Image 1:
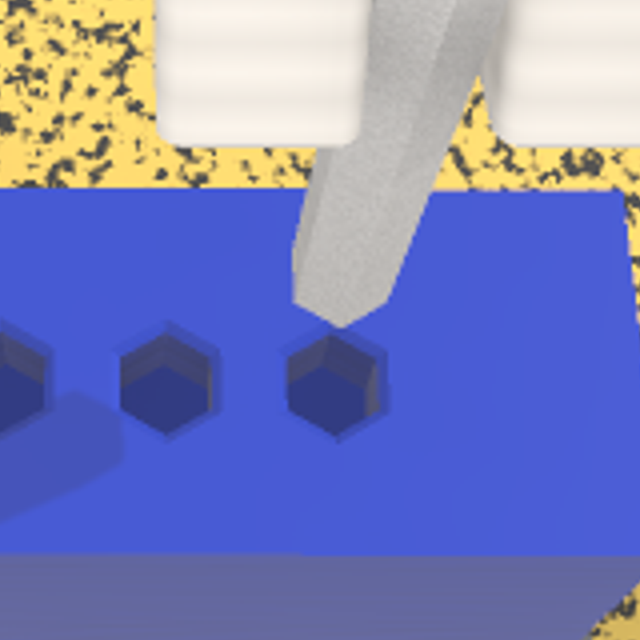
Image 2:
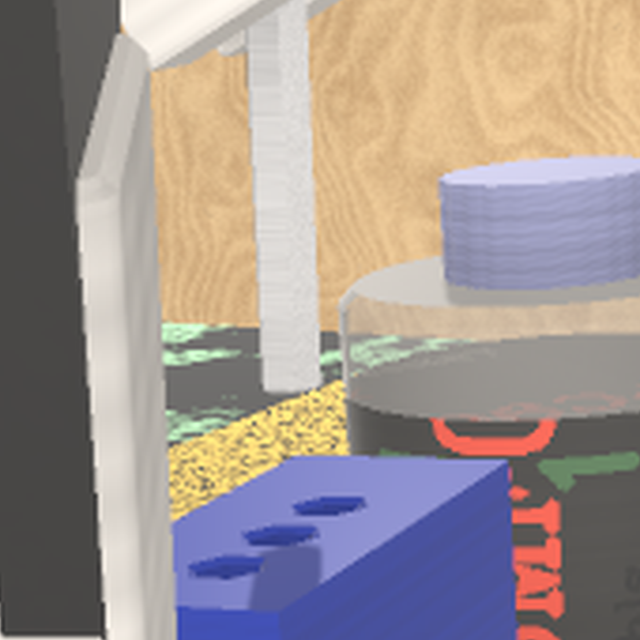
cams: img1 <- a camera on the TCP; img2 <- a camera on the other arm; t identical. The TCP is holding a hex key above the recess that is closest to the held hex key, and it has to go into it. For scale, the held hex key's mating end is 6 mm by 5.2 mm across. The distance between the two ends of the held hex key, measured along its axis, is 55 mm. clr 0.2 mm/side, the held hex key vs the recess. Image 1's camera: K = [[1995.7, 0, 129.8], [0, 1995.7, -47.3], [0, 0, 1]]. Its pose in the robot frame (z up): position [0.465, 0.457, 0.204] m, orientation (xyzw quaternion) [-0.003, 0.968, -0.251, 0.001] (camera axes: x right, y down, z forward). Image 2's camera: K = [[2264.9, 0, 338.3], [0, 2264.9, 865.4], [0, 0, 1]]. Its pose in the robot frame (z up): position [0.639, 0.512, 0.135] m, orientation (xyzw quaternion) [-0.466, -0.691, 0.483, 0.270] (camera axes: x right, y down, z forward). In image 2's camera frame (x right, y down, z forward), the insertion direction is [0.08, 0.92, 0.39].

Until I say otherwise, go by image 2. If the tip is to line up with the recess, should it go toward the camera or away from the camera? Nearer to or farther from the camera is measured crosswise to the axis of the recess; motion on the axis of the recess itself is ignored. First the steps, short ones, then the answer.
Image 2: tip at (291, 388), recess at (329, 506)
Image 1: tip at (338, 278), recess at (333, 381)
Let g be the gap along the axis, d the offset away from image 2's camera, and s the offset to the right in image 2
s ≈ -2.6 mm
In image 2 it looks 10.9 mm out along the axis: 0.97 g + 0.24 d = 10.9
In image 1 it looks -1.3 mm across the axis (right is positive): 0.71 d + 0.71 s = -1.3
Solving: g = 11.0 mm, d = 0.8 mm
So: toward
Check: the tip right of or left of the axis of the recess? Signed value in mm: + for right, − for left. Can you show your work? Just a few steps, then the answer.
Tip at (291, 388), recess at (329, 506)
Gap along the axis ≈ 11.1 mm
Pushed straight in, it lands at (301, 506)
Its miss has a component of 27.6 px left
Scale that way ≈ 10.74 px/mm
Offset = 27.6 / 10.74 = 2.6 mm
So: -2.6
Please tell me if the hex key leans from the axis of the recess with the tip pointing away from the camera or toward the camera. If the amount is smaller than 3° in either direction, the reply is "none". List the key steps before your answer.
If it were straight, the hex key would be seen about 79° from end-on
It's seen about 78° from end-on
Its back end leans 79 - 78 = 1° toward the camera, so its tip points away from the camera
So: none
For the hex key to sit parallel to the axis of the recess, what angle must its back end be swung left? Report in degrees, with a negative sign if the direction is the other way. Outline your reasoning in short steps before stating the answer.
Tip at (291, 388)
30 mm back along its center line: (276, 39)
If it were straight, that would be at (261, 40)
The difference has a component of 14.4 px right
At about 11.61 px/mm, that's 14.4 / 11.61 = 1.2 mm
Its back end leans asin(1.2 / 30) = 2° that way, so its tip points left
So: +2
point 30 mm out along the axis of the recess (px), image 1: (387, 195)
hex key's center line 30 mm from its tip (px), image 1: (404, 71)
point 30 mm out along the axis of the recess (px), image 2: (302, 171)
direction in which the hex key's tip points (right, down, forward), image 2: [0.04, 0.91, 0.40]
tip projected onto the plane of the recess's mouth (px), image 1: (322, 340)
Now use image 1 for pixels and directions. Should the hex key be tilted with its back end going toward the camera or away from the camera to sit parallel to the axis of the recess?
away
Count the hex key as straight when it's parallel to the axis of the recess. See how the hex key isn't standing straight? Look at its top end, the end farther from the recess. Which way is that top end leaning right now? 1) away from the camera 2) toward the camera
2
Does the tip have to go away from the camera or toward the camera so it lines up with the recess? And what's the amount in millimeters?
toward, 2.3 mm
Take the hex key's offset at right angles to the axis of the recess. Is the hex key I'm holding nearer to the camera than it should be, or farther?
It's farther than it should be.
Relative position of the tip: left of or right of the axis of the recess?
left
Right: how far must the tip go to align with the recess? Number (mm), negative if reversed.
+1.3
